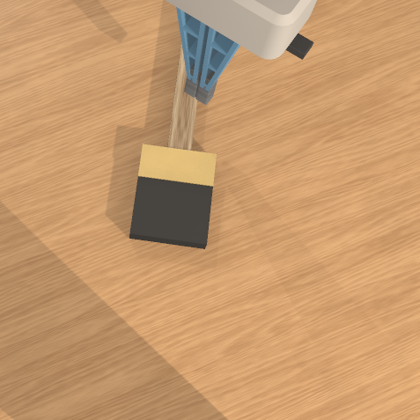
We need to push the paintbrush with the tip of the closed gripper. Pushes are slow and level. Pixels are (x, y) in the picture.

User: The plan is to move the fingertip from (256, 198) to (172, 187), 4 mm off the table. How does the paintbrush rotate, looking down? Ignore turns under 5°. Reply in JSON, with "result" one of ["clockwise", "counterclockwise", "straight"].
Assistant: {"result": "clockwise"}
